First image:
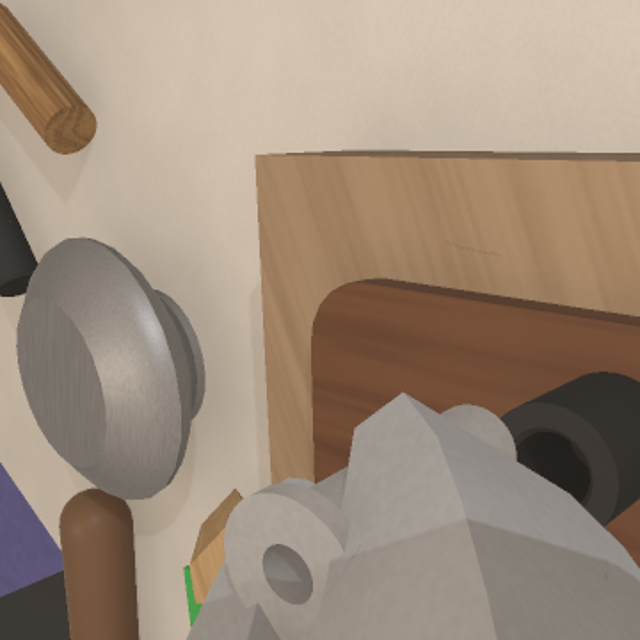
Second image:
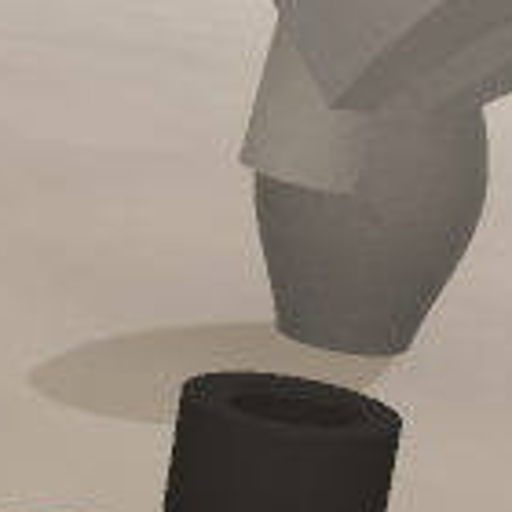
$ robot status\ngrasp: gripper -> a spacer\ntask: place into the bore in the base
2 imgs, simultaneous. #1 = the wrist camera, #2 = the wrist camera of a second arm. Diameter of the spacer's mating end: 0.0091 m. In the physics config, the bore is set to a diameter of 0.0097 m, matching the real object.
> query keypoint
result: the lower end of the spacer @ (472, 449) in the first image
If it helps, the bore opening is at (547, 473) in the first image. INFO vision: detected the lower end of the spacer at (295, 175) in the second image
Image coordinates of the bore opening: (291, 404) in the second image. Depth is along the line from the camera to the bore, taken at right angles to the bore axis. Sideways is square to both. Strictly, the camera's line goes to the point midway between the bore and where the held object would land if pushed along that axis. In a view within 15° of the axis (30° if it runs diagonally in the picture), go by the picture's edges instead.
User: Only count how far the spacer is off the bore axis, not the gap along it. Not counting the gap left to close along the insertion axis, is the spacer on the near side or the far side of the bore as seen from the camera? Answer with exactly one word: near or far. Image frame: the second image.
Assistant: far
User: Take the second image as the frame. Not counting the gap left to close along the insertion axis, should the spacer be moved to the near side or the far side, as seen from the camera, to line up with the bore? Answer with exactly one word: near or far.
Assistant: near
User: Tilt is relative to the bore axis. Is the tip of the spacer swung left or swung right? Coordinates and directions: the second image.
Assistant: It's swung left.
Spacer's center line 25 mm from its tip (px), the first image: (313, 557)
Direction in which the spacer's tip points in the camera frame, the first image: [0.60, -0.30, 0.74]
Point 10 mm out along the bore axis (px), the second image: (313, 277)
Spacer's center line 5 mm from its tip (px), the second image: (313, 112)
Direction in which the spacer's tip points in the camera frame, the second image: [-0.25, 0.93, 0.27]
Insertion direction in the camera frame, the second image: [-0.14, 0.94, 0.31]
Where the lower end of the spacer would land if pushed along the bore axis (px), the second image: (262, 373)
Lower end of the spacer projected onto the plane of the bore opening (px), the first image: (553, 407)
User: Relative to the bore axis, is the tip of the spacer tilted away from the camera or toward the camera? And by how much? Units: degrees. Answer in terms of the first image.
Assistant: Away, 5°
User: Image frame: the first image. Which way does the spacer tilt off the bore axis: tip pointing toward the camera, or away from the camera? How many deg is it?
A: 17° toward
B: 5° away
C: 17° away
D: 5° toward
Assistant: B
